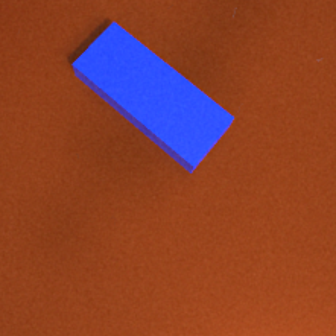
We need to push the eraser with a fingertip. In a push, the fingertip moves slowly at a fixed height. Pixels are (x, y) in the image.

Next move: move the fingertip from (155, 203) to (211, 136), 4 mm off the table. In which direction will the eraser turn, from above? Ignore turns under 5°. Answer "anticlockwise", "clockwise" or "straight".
anticlockwise
